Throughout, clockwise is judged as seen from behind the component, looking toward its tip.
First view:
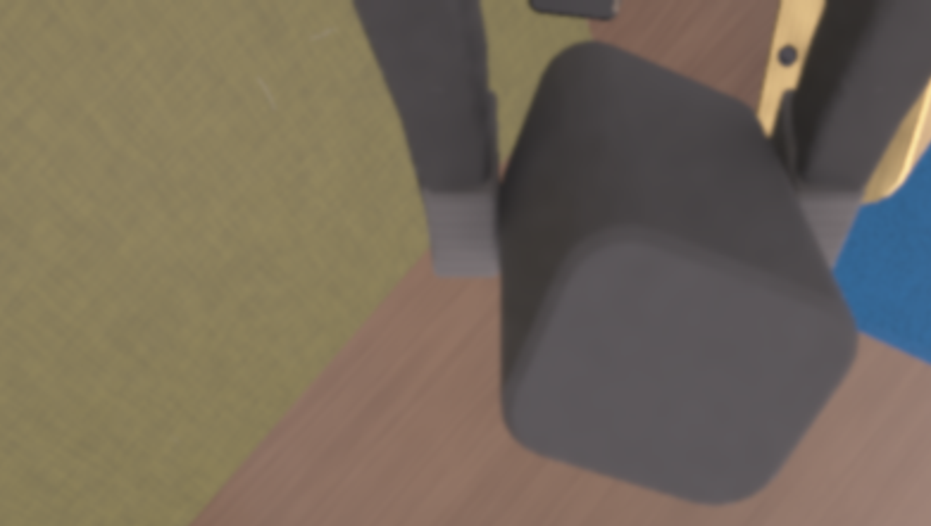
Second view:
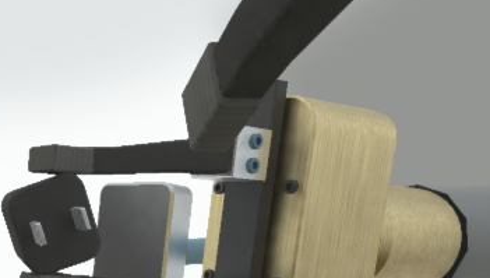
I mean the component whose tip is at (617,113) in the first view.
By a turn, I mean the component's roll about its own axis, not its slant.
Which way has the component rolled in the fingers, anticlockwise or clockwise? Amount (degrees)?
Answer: 22° clockwise
